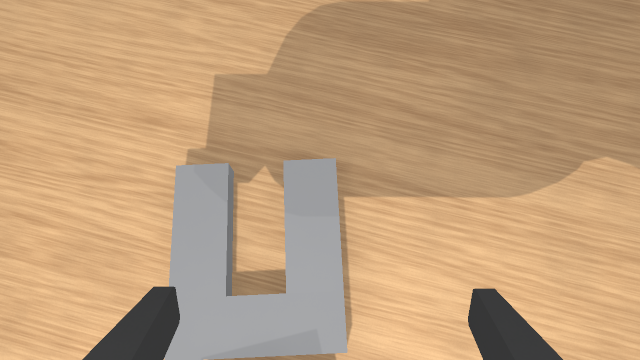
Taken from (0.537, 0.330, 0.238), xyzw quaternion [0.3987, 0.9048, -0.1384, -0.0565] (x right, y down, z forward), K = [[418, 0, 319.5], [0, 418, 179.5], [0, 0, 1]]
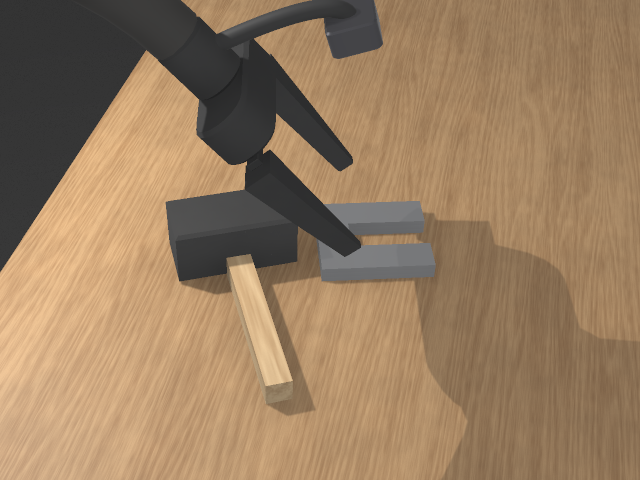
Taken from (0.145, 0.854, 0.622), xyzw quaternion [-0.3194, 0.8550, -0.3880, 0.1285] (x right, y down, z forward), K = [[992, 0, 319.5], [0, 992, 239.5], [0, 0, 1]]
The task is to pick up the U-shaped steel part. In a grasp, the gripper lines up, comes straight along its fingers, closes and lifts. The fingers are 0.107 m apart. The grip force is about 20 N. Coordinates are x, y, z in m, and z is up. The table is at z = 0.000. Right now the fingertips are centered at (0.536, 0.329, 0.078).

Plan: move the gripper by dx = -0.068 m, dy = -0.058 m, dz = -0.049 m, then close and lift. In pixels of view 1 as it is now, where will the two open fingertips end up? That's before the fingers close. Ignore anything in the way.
(230, 132) and (427, 133)

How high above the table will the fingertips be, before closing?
0.029 m

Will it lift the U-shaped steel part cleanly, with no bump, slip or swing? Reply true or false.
false

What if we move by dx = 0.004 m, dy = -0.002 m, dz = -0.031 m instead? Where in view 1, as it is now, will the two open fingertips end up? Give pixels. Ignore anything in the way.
(192, 306) and (437, 307)

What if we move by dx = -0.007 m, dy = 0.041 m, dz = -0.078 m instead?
(288, 348) and (491, 349)
